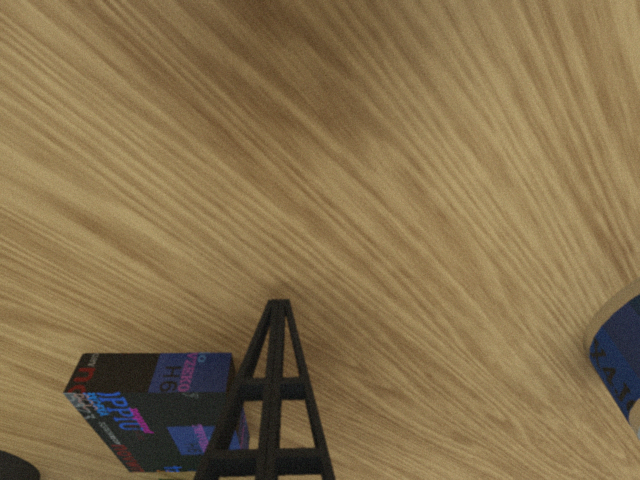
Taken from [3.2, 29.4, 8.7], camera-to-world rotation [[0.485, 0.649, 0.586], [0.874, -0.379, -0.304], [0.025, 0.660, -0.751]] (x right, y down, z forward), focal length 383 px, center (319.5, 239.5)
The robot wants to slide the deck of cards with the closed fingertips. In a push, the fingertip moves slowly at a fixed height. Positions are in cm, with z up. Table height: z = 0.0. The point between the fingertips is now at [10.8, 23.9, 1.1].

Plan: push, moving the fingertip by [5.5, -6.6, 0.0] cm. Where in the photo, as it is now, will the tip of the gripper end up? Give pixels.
[223, 420]

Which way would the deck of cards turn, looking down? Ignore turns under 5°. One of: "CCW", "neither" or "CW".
neither
